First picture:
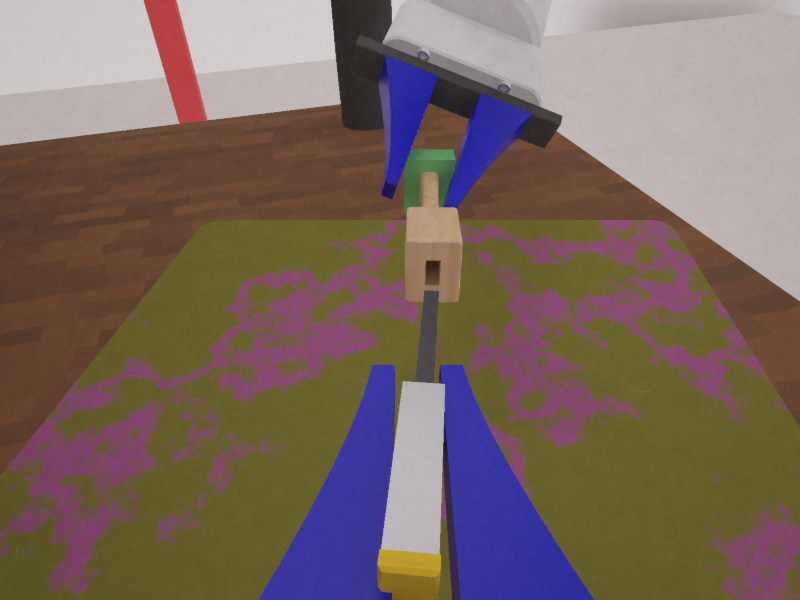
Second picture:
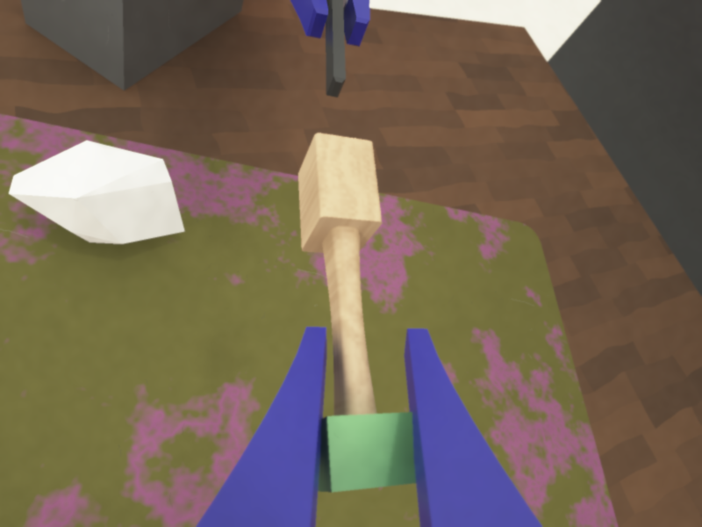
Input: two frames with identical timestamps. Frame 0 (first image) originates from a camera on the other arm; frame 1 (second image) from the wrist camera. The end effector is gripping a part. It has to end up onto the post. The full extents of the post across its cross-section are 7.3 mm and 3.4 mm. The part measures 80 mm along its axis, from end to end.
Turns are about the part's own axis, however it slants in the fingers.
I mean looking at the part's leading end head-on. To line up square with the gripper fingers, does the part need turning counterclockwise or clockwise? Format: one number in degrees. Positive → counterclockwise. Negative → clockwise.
-19

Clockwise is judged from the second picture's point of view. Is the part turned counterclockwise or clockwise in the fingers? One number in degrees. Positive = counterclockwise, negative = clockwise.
-19

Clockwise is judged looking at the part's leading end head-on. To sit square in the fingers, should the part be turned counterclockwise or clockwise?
Clockwise

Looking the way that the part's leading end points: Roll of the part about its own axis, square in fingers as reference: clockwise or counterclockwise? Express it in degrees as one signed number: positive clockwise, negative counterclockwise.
19
